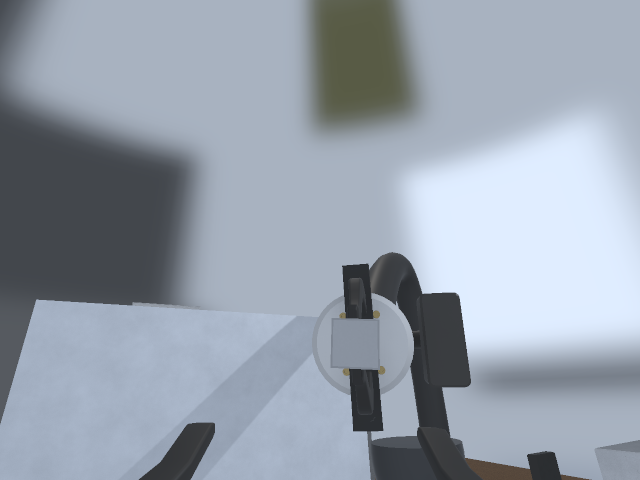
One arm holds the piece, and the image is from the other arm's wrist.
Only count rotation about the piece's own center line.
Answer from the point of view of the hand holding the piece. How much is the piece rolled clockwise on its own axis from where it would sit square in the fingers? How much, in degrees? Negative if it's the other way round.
-5
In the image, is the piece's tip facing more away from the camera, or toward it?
Toward
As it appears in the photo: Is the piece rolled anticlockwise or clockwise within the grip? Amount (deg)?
Clockwise, 5°
